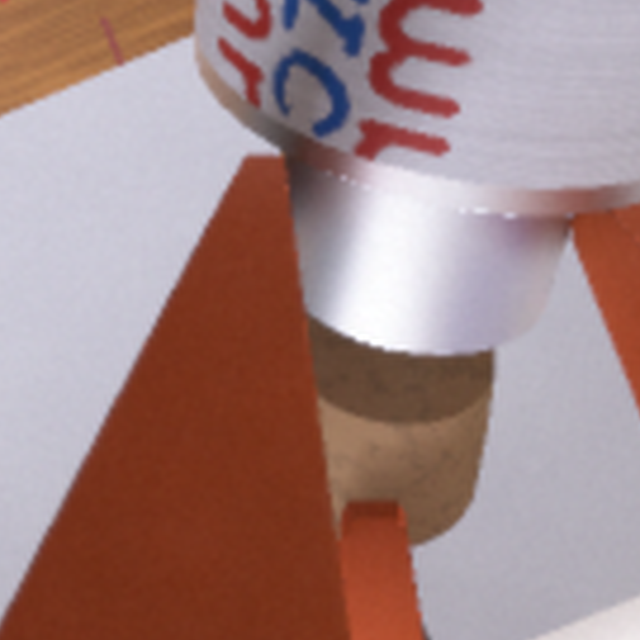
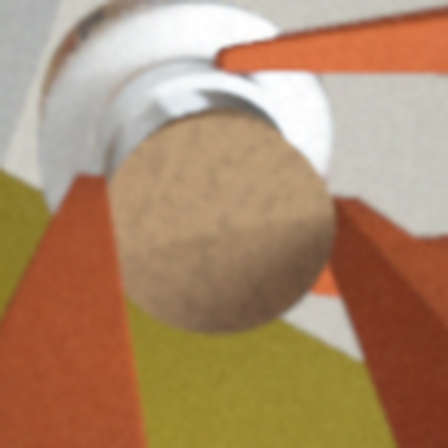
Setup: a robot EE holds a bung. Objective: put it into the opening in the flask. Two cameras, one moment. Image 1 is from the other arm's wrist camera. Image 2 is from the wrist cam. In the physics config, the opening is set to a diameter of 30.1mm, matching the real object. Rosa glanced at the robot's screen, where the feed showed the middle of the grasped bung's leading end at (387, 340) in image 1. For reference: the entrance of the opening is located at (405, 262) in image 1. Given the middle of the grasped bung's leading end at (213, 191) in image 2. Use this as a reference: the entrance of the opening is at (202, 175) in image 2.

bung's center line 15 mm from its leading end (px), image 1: (369, 417)
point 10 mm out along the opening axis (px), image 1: (391, 326)
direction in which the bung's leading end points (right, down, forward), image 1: [0.03, -0.75, -0.66]
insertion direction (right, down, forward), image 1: [0.06, -0.83, -0.55]
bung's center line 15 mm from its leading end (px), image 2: (214, 214)
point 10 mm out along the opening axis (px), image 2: (211, 188)
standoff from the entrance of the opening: 12.3 mm
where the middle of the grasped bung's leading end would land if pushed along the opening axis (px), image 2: (202, 175)
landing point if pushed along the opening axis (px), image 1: (405, 261)

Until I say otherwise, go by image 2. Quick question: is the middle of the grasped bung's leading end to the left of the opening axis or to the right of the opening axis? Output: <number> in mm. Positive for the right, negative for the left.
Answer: 0.0

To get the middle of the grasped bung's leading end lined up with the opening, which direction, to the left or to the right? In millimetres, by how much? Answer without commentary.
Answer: 0.0 mm

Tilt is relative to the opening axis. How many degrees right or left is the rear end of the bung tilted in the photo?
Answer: 8° left.

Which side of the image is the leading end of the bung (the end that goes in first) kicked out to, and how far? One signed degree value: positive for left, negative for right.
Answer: -8°

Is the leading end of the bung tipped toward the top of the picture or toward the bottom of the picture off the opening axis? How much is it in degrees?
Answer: up, 1°
